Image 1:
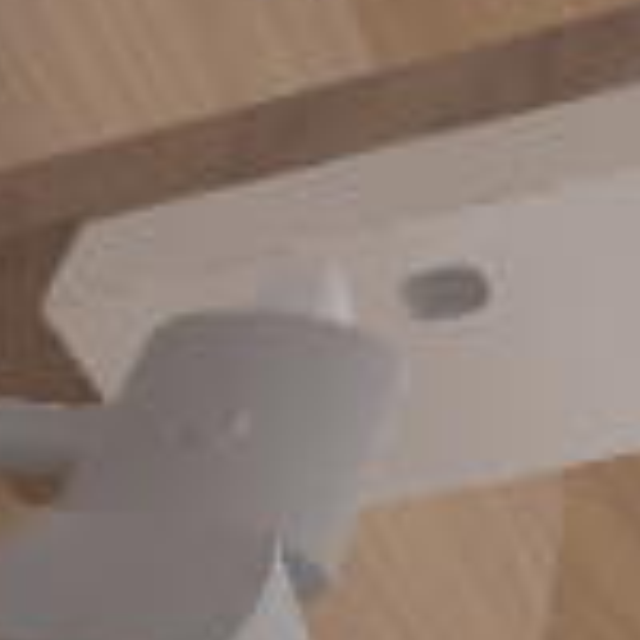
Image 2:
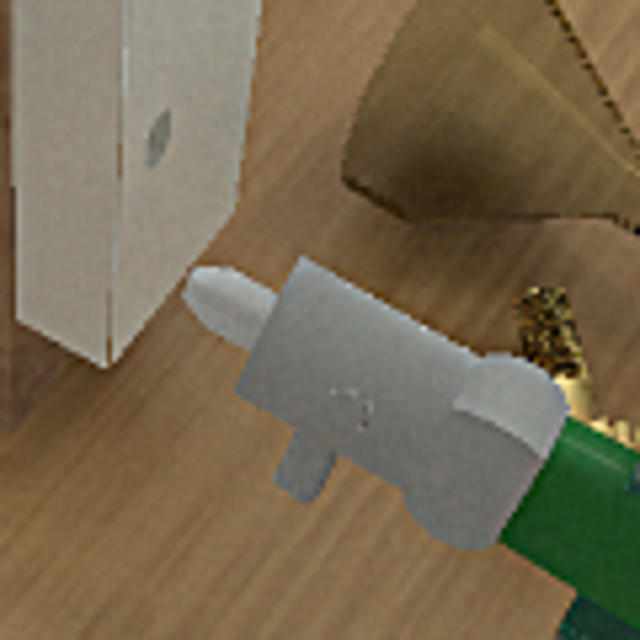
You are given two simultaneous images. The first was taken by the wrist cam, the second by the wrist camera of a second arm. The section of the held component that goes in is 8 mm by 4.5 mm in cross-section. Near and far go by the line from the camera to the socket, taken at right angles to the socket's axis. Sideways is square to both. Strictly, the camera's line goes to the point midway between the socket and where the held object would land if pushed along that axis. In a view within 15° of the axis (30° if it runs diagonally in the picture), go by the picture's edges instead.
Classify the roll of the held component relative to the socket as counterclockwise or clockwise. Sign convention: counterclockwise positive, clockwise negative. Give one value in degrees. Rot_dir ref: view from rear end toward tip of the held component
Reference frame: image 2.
-15.3

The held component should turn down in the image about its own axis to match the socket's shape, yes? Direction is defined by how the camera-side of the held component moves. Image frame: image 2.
Yes

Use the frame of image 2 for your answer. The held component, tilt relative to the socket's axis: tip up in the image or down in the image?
Up

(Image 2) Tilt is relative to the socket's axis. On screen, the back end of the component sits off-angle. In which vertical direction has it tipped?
Down

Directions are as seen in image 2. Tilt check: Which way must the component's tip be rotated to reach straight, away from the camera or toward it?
The tip must be rotated 7.8° away from the camera.

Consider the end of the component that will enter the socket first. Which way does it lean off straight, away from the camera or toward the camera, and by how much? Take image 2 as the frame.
Toward the camera, 7.8°

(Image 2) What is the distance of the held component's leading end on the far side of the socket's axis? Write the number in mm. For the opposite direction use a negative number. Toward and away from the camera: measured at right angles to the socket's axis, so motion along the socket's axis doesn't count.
-3.7

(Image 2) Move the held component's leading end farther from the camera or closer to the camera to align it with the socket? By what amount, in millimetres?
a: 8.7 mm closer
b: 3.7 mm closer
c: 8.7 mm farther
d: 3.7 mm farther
d

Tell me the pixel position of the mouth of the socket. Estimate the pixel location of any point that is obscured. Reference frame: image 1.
(443, 293)

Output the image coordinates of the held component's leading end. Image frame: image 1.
(317, 272)

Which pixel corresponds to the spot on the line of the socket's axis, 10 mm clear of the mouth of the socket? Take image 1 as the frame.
(427, 360)

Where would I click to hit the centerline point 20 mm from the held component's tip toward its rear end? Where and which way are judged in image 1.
(237, 445)

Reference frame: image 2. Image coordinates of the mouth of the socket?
(158, 140)

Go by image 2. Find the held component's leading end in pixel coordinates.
(189, 281)

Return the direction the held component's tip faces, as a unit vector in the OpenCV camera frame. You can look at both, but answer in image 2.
[-0.86, -0.49, 0.15]

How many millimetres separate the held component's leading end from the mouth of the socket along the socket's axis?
12.2 mm

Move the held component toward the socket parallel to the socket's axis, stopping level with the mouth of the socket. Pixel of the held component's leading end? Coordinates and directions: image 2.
(98, 232)

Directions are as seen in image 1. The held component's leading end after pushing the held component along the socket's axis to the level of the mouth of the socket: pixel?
(344, 192)
